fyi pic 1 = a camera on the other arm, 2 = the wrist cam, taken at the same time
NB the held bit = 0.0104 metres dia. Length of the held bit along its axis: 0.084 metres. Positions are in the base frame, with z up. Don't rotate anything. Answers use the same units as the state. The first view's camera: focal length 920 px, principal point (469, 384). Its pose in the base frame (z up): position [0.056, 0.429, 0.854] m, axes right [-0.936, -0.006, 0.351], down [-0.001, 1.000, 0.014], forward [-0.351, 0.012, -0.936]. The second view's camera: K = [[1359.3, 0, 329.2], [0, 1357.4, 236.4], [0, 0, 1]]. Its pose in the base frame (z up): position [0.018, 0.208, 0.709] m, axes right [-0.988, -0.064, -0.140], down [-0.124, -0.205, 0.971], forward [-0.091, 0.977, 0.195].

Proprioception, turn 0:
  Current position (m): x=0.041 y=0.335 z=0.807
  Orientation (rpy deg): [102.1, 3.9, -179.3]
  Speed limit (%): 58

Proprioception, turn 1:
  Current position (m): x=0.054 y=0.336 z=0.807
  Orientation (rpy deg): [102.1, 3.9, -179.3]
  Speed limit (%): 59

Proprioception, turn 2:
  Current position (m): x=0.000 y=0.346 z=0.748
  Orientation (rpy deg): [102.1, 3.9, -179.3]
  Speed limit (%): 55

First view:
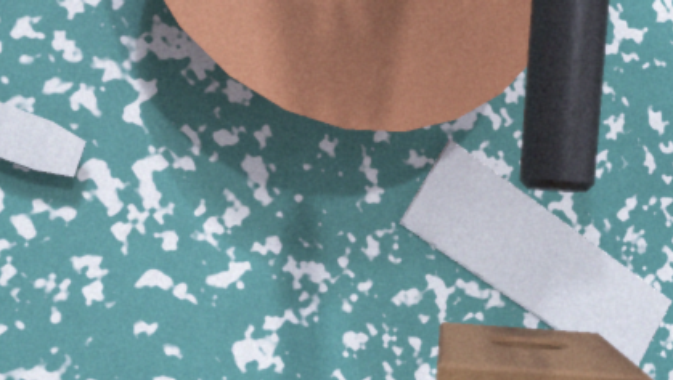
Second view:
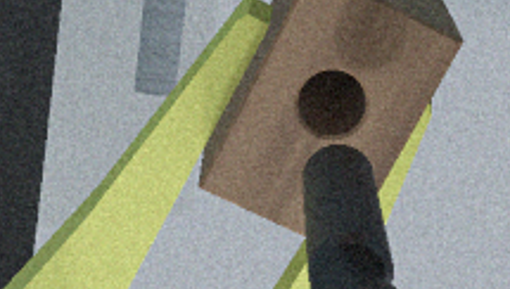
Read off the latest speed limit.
55%
